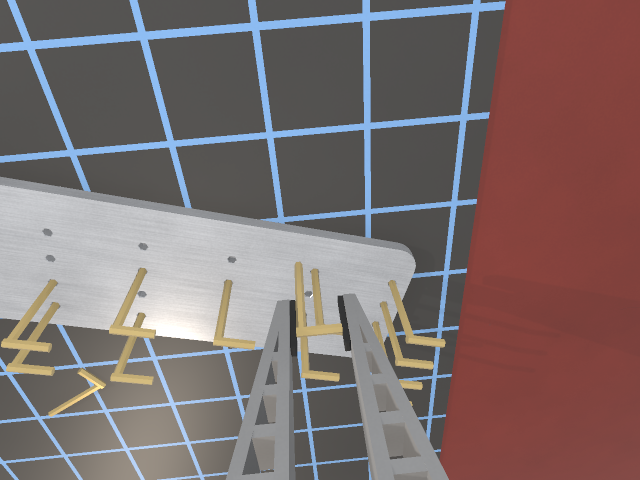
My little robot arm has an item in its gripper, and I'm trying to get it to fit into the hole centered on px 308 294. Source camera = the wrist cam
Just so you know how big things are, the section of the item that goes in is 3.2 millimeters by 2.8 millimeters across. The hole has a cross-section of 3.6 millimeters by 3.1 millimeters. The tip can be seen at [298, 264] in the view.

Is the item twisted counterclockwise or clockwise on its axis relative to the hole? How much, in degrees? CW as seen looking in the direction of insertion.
Unclear from this view: somewhere between 12° counterclockwise and 53° counterclockwise. I'd look again from closer, or from another side.

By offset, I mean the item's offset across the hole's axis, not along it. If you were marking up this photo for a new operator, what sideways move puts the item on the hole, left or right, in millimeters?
Right, 3 mm

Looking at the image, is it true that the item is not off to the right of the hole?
Yes

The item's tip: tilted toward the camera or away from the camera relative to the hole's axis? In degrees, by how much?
0°

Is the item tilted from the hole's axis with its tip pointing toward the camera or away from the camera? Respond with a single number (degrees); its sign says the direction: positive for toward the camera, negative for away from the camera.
0

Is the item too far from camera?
No

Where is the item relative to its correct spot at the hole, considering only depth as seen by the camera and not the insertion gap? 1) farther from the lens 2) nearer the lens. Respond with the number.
2

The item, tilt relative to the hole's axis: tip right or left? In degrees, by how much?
0°
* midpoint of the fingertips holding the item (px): [316, 301]
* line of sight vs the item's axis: 35°
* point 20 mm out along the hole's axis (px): [311, 326]
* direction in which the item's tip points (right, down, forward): [-0.07, -0.53, 0.84]
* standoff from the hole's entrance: 8 mm
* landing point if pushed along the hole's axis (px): [297, 252]
